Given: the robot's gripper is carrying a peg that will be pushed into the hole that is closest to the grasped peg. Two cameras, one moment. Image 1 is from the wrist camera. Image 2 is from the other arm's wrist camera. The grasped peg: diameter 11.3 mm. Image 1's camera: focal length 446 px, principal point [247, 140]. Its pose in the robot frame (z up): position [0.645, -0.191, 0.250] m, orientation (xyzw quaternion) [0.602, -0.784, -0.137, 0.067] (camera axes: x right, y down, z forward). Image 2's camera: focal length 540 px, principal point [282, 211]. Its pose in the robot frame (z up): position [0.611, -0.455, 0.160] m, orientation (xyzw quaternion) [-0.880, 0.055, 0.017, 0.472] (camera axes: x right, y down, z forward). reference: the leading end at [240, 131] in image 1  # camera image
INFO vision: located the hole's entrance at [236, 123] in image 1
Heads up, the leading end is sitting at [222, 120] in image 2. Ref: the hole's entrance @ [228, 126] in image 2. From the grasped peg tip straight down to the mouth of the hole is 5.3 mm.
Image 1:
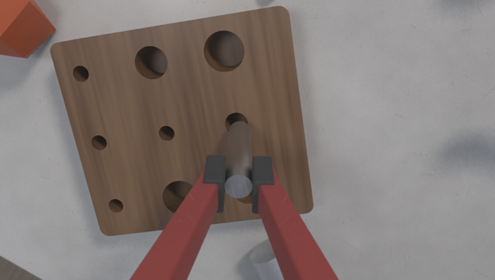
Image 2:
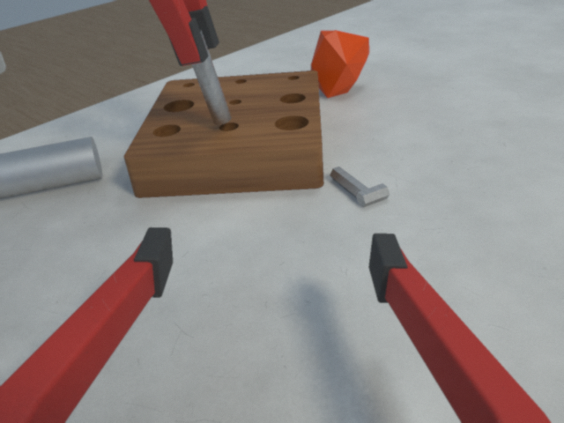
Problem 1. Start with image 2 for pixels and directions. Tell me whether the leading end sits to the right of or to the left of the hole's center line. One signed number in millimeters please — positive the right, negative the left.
-3.1
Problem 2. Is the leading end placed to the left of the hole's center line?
yes
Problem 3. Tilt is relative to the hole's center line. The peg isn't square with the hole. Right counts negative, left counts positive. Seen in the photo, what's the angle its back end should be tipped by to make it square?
-10°
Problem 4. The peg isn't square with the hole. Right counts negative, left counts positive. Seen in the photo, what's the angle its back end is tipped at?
10°
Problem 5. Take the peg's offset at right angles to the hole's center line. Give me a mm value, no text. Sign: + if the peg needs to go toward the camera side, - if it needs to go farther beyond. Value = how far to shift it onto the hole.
-1.3
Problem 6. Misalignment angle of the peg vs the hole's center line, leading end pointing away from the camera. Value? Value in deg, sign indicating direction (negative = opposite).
0
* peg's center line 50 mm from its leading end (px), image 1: [238, 183]
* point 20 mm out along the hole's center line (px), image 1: [232, 134]
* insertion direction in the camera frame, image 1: [0.06, -0.30, 0.95]
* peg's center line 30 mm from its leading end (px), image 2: [205, 72]
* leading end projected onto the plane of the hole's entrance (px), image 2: [223, 128]
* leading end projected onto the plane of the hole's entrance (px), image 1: [240, 128]
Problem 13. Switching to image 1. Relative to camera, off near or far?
Far
